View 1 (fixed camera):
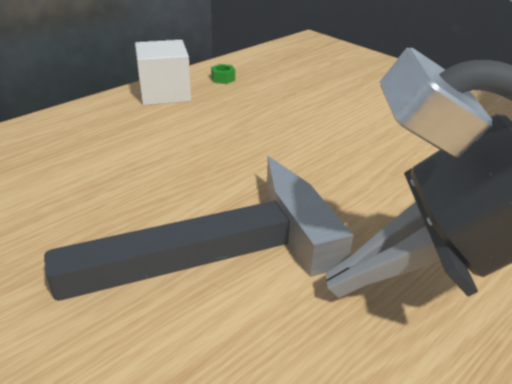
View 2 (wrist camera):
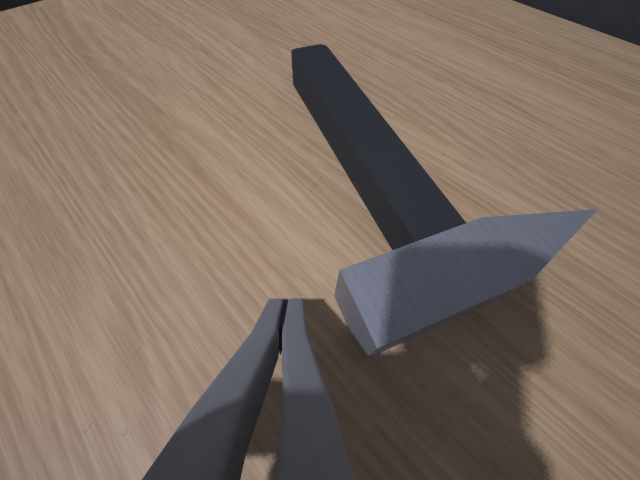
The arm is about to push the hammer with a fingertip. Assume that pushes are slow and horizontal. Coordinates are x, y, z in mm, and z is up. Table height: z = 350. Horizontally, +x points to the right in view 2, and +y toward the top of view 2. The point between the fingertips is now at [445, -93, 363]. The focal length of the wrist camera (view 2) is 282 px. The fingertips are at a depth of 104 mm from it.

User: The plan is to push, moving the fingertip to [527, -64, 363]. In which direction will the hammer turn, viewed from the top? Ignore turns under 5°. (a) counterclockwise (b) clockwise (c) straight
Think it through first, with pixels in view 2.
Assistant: The push goes from [286, 312] to [482, 247].
In view 2, it goes mostly right.
The center of mass is at [439, 260].
The push's line passes through the center of mass.
Pushing right, through the center of mass, slides it with almost no turn.
Answer: c
